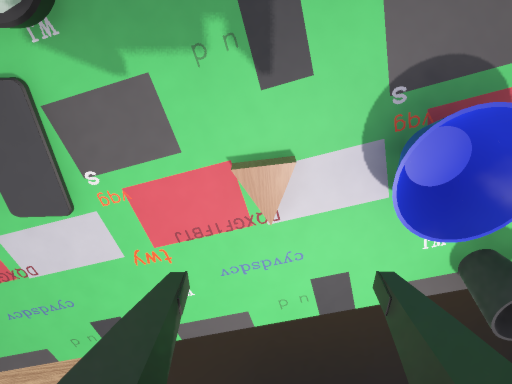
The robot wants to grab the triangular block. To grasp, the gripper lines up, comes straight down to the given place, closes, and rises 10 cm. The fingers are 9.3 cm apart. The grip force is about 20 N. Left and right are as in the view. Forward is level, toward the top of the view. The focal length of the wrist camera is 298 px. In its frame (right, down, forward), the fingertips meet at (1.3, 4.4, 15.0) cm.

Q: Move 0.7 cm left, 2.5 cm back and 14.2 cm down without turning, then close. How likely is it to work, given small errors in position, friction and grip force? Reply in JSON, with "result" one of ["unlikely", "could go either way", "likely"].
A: {"result": "unlikely"}

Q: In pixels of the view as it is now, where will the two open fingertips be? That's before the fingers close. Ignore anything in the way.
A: (214, 192) and (311, 191)

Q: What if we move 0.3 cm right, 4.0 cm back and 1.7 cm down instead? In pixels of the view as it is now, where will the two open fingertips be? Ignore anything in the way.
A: (206, 308) and (357, 308)

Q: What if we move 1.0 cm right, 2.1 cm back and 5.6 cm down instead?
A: (223, 243) and (356, 242)

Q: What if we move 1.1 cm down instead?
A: (192, 264) and (366, 263)

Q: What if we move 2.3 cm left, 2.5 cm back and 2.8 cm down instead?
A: (165, 276) and (313, 275)

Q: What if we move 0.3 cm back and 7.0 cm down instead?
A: (209, 211) and (339, 211)

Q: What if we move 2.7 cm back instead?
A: (194, 315) and (365, 315)

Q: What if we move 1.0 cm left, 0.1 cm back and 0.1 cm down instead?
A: (169, 279) and (352, 279)

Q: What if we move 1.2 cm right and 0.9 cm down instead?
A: (214, 267) and (391, 267)
